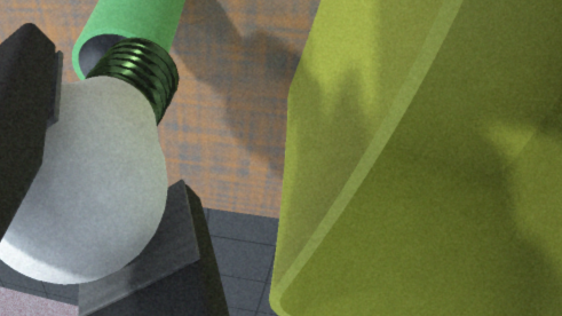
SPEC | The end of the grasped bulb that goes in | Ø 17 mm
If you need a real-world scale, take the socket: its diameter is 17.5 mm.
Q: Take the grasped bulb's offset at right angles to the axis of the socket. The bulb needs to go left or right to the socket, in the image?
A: Left
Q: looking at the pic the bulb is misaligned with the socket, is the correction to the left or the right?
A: to the left
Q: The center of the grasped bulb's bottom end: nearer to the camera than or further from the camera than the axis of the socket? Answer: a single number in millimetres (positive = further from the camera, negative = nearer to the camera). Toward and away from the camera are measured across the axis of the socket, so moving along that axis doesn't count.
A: -4
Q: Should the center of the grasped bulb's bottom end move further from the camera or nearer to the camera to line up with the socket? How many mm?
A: Further, 4 mm
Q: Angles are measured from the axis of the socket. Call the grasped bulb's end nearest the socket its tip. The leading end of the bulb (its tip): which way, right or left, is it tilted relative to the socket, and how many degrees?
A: Right, 8°
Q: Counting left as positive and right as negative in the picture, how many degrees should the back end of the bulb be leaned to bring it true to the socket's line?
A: -8°
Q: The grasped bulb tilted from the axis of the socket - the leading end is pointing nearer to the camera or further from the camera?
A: Further
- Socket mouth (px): (115, 66)
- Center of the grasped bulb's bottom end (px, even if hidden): (141, 71)
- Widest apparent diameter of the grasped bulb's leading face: 73 px
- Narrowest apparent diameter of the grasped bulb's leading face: 59 px
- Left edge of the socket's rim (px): (79, 52)
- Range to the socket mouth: 11.7 cm
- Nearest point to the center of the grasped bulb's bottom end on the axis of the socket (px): (111, 75)
